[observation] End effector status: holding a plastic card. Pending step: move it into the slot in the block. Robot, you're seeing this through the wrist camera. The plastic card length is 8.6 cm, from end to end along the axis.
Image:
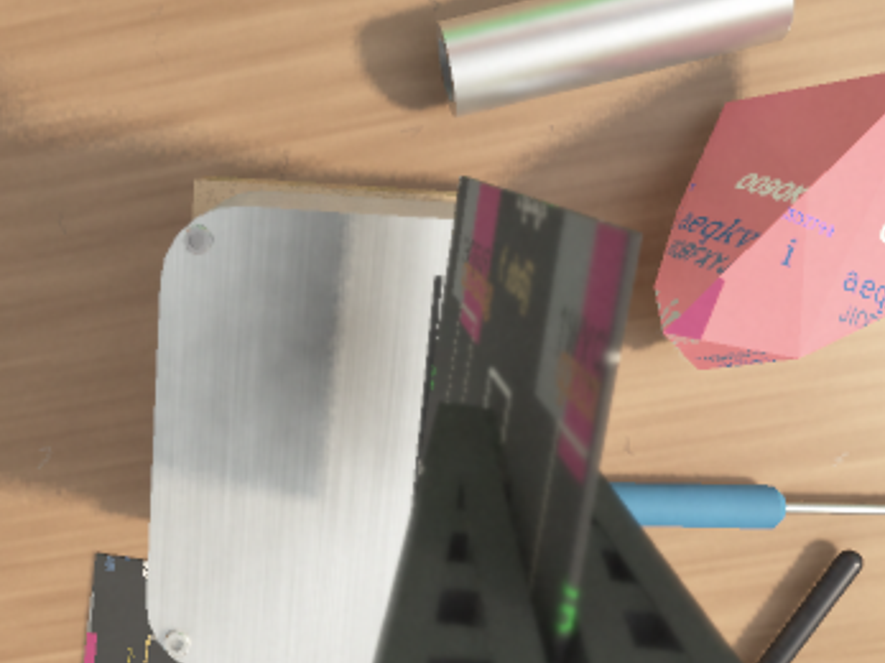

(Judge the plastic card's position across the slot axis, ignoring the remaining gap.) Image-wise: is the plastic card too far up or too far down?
Too far up
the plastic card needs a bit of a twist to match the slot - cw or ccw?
ccw
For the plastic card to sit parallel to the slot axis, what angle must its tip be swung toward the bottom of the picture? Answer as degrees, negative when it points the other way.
0.5
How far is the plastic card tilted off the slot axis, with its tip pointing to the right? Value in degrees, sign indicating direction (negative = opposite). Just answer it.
-0.3
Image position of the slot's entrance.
[421, 447]
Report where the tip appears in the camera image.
[435, 369]
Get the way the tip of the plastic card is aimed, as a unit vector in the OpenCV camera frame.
[0.07, -0.24, 0.97]
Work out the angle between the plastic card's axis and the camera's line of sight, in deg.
13.3
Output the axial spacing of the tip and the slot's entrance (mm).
14
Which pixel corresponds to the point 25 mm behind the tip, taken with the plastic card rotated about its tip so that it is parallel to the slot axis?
[455, 410]
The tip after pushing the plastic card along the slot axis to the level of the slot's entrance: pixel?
[426, 350]
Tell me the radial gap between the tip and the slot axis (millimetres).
16
